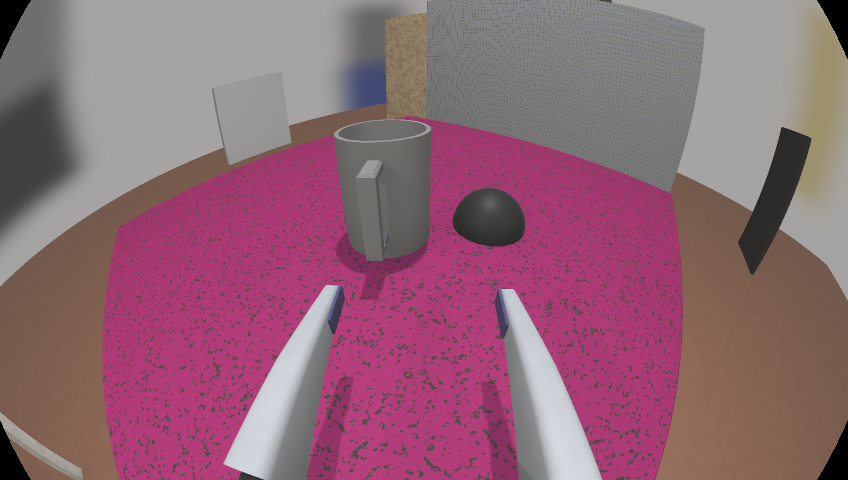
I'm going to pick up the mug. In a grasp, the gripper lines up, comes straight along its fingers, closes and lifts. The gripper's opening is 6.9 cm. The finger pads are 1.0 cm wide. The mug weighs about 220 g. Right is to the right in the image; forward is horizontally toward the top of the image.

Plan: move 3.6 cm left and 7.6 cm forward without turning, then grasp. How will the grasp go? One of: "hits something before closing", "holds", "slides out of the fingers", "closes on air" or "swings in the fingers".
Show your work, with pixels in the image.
Open fingertips: (318, 209) and (418, 210)
Their height above the table: 5.6 cm
Way in: clear.
The fingers overlap it by 0.9 cm from their tips.
Width at the pads: 1.1 cm
Once gripped, the pads press on it head-on.
Weight: about 220 g
Center of mass: (384, 194)
The pads can hold that.
Answer: holds
